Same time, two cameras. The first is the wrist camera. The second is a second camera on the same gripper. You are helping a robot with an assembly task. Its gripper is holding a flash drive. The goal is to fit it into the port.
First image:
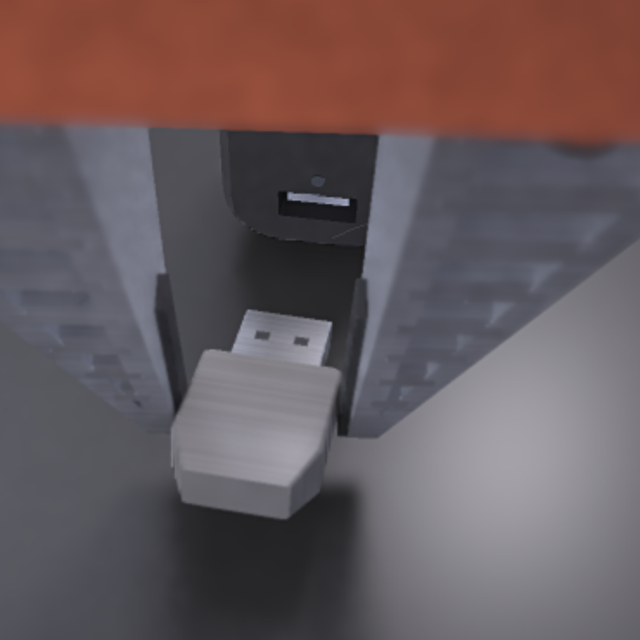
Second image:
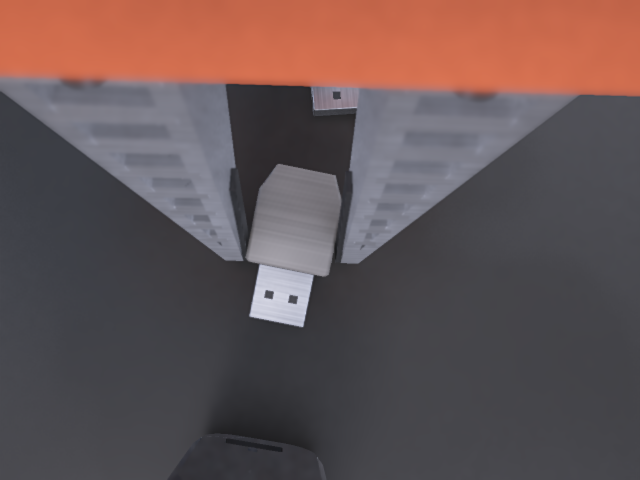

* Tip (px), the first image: [288, 327]
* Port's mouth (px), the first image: [317, 207]
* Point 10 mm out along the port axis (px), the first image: [307, 249]
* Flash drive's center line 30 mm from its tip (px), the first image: [241, 473]
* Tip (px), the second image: [276, 320]
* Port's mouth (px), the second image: [254, 445]
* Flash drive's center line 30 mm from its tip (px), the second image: [303, 186]
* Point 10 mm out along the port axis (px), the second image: [262, 398]
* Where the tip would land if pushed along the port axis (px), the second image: [254, 445]
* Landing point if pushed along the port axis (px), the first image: [317, 207]
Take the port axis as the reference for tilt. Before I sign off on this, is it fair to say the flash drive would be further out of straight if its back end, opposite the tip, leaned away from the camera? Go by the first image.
No
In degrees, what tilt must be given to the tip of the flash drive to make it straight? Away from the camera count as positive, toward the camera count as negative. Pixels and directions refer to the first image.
-9°
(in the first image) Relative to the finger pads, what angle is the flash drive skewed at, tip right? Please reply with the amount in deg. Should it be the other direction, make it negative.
10
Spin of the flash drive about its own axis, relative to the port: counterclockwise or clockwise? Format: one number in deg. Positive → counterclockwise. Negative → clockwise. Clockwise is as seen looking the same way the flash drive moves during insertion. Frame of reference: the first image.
-1
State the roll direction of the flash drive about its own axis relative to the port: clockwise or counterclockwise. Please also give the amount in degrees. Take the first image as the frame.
Clockwise, 1 degree
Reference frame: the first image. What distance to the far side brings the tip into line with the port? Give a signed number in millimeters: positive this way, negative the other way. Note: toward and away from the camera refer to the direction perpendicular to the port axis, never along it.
0
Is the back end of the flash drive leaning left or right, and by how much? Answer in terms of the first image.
Left, 3°
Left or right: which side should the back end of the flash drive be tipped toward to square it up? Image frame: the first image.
Right
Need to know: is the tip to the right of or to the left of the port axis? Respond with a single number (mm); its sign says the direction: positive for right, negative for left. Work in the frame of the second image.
0
